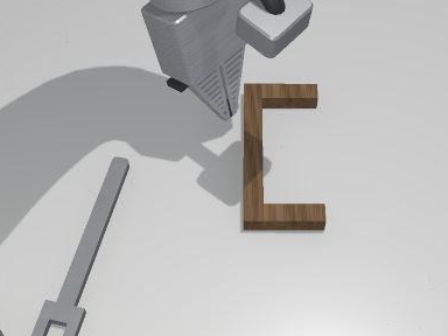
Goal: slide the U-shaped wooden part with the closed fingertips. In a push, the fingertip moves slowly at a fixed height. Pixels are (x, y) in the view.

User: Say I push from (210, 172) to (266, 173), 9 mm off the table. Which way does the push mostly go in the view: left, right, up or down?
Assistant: right

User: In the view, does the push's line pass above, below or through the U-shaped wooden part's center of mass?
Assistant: Below it

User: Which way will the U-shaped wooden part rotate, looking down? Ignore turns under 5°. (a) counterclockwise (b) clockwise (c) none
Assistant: a
